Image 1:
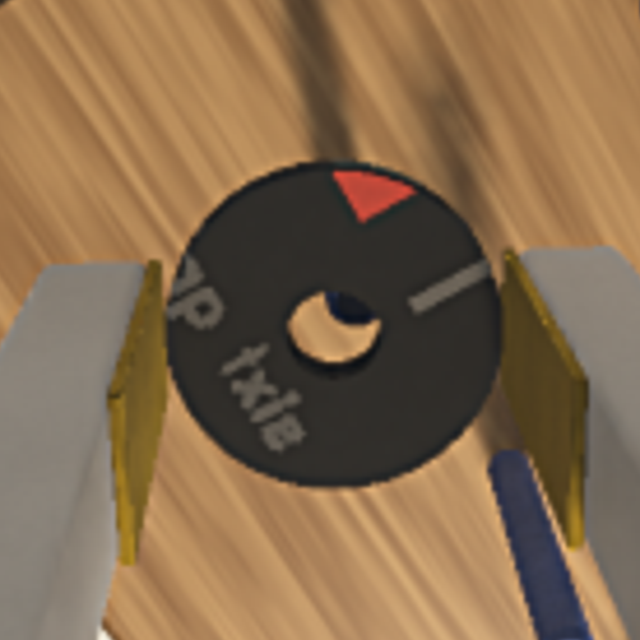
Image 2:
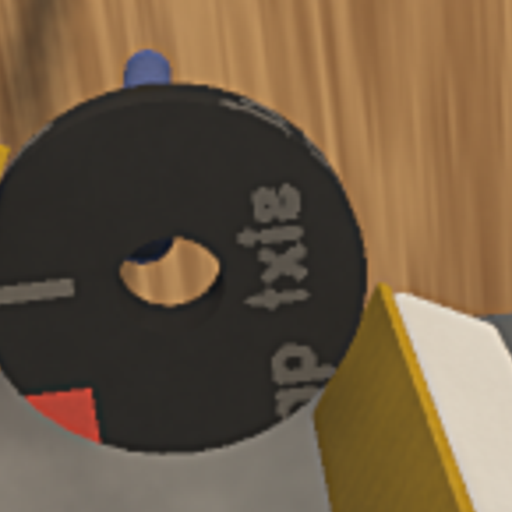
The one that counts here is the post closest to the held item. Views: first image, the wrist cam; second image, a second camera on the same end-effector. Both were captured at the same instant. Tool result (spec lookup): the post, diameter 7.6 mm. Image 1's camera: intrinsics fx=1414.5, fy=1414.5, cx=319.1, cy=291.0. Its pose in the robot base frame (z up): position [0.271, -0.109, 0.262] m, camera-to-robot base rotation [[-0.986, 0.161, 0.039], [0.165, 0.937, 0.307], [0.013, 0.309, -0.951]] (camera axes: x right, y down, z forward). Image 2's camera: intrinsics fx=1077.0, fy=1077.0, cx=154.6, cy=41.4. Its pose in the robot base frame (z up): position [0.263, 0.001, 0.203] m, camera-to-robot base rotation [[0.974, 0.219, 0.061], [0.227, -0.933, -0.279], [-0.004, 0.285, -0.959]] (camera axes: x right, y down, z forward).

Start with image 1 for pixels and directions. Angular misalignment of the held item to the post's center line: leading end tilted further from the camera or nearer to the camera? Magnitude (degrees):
0.4 degrees nearer
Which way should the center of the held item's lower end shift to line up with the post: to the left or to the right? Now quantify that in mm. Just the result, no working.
3 mm right
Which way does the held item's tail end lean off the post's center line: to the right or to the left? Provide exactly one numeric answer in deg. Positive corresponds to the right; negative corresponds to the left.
-1.1
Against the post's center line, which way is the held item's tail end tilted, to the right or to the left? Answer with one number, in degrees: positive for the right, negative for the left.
-1.1
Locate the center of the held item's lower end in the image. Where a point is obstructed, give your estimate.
[333, 319]
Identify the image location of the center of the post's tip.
[356, 302]
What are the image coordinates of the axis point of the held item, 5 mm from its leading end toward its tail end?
[334, 333]
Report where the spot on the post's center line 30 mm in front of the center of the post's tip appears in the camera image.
[366, 392]
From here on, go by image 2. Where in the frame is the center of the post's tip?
[141, 239]
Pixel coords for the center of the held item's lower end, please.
[168, 259]
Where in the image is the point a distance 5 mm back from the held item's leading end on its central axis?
[170, 282]
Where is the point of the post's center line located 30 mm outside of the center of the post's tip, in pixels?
[136, 403]
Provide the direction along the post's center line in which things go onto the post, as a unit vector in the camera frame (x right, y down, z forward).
[0.00, -0.29, 0.96]
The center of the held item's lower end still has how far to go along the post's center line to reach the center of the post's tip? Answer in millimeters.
4 mm
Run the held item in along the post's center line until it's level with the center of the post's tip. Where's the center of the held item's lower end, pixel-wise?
[168, 241]
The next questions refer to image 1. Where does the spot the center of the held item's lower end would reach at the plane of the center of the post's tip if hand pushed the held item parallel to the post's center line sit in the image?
[333, 308]
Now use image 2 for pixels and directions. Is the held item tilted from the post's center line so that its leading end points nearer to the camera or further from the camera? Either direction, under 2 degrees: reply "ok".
ok
